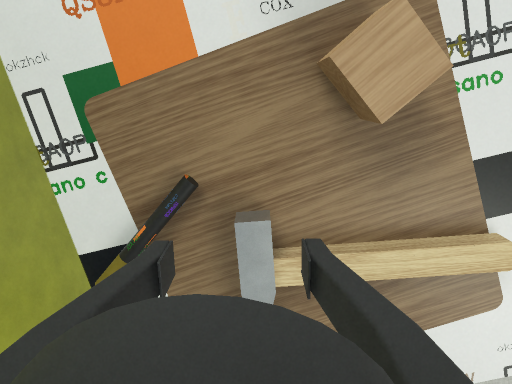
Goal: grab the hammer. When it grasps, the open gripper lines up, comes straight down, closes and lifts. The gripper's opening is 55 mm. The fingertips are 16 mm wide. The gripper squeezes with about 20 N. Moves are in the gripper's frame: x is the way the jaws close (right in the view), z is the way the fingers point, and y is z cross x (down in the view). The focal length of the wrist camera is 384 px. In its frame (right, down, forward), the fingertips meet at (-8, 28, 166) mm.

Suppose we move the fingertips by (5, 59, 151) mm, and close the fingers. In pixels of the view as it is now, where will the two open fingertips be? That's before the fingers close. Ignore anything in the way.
(223, 249) and (287, 248)

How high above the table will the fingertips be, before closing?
41 mm

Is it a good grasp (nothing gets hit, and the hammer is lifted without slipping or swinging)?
No.
